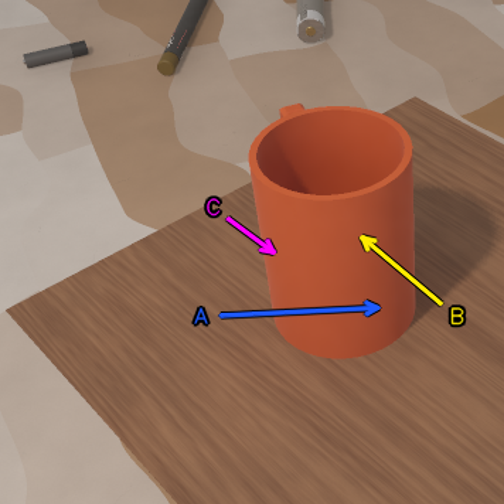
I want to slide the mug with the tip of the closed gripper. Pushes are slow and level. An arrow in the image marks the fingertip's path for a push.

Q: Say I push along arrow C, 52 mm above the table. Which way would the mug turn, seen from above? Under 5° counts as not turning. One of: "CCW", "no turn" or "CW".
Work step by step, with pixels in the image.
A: The push goes from [228, 218] to [273, 252].
In the image, it goes mostly right.
The center of mass is at [334, 235]. Projected to the push's height, it's at [333, 220].
The push's line passes below the center of mass.
Pushing right, below the center of mass, turns it counterclockwise.
Answer: CCW
